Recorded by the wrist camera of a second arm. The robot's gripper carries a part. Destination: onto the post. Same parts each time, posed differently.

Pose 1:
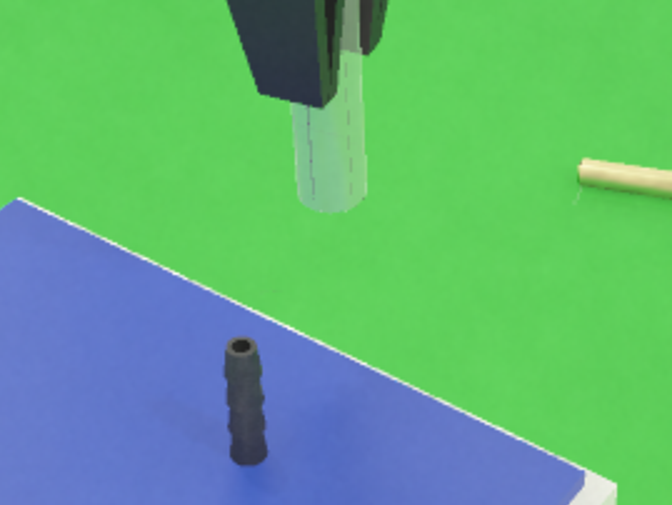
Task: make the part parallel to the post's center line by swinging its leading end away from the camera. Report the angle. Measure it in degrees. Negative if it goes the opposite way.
-1

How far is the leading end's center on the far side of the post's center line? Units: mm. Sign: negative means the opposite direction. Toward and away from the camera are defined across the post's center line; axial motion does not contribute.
26.1

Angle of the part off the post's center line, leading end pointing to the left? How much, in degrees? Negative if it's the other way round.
-1

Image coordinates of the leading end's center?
(332,192)

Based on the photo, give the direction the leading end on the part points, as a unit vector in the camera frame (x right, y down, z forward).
[0.07, 0.82, 0.57]

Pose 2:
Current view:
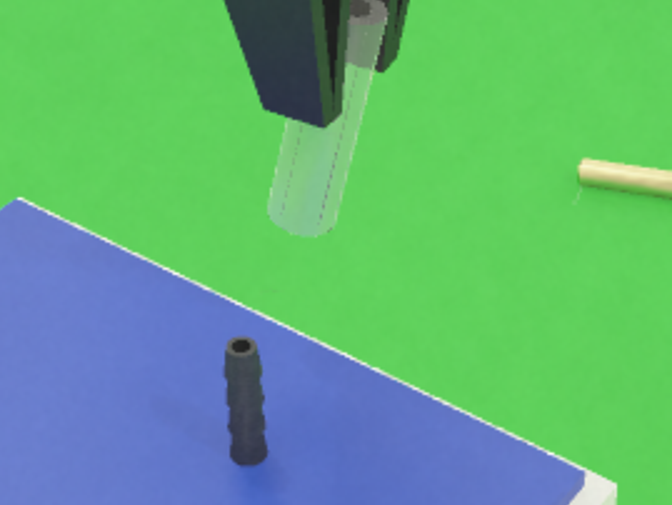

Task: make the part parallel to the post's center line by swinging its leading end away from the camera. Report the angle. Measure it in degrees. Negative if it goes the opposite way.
1

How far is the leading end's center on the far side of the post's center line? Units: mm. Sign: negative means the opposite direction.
22.7

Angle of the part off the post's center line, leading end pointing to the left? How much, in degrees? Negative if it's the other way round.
13

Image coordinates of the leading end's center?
(301,216)

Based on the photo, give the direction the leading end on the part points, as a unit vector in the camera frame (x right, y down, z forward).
[-0.18, 0.84, 0.52]

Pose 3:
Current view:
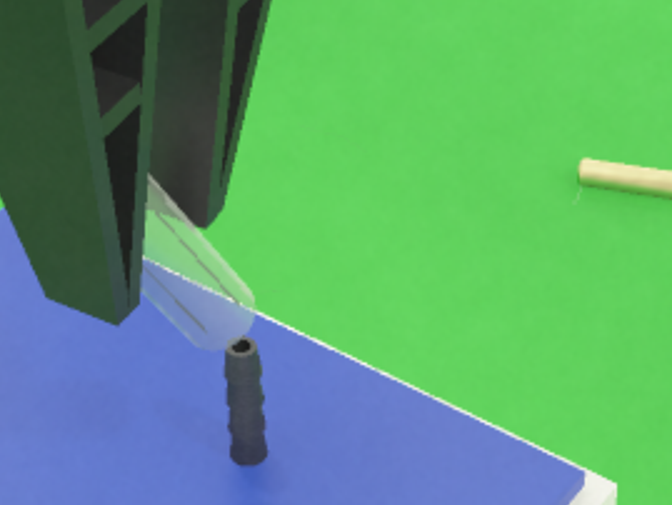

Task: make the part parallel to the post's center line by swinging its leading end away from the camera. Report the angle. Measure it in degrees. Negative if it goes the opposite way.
-24

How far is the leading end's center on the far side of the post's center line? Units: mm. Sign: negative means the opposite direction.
-3.7

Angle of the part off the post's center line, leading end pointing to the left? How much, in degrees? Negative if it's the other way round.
-19

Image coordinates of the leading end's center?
(219,314)

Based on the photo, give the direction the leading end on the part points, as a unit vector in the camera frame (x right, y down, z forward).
[0.35, 0.49, 0.80]

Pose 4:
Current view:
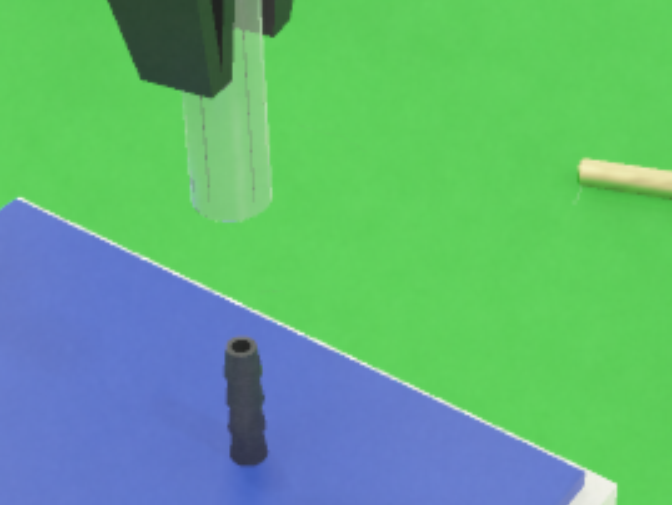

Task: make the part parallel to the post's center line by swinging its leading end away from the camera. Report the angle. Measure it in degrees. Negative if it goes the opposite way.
0

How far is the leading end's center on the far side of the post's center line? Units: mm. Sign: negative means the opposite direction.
-0.1

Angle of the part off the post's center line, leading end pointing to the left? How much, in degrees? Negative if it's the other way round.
0

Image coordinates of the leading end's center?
(231,199)

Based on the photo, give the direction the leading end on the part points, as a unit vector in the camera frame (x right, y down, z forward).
[0.05, 0.83, 0.56]

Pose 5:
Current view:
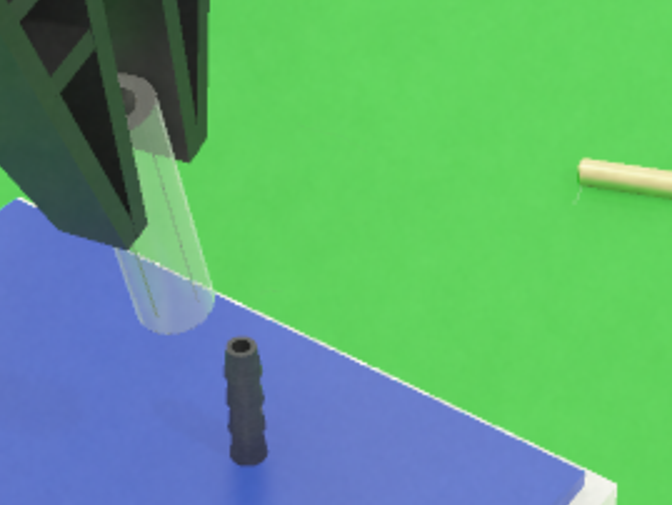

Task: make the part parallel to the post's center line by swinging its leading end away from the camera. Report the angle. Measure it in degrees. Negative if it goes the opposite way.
-9

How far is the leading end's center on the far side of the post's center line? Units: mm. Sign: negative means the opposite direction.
-5.3

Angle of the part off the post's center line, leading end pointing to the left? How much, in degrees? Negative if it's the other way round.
-8

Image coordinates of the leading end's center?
(175,304)

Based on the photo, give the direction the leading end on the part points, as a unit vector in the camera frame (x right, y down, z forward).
[0.17, 0.72, 0.68]

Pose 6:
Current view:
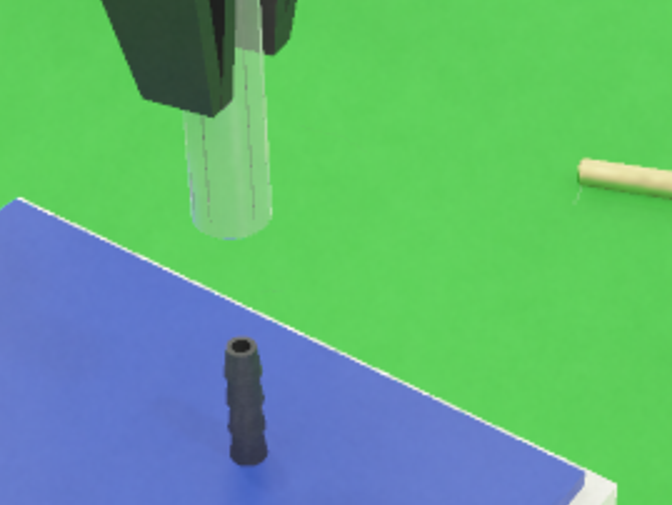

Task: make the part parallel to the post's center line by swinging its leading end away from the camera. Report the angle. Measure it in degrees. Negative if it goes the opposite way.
0

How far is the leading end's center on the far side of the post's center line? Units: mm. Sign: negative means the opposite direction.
0.0

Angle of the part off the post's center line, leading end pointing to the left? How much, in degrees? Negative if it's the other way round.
0

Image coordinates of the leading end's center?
(232,216)

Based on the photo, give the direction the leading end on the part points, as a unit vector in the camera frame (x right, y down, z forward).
[0.05, 0.83, 0.55]

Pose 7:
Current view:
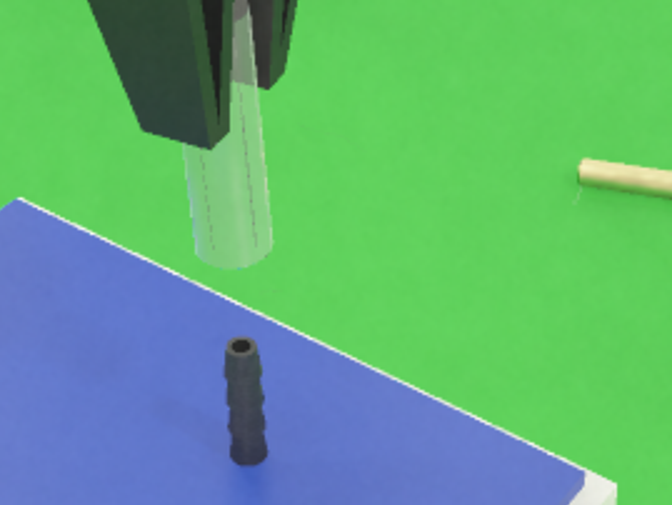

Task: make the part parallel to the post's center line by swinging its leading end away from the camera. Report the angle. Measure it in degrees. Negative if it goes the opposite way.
3

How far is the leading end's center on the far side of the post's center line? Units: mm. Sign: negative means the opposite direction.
2.9

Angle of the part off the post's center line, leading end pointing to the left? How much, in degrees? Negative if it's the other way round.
-2

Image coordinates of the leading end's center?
(234,247)

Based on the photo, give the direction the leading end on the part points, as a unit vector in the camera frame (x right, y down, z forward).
[0.09, 0.85, 0.51]

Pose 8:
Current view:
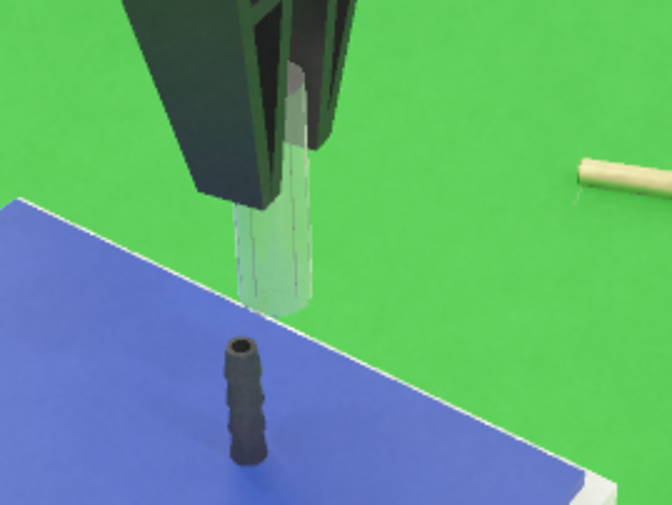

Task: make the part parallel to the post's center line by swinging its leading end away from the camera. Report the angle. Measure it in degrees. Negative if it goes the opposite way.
0

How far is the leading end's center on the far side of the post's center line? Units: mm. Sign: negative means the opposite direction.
8.3

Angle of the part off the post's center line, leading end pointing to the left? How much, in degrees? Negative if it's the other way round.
0

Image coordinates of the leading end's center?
(276,294)

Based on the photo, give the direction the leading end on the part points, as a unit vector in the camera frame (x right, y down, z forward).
[0.05, 0.84, 0.55]
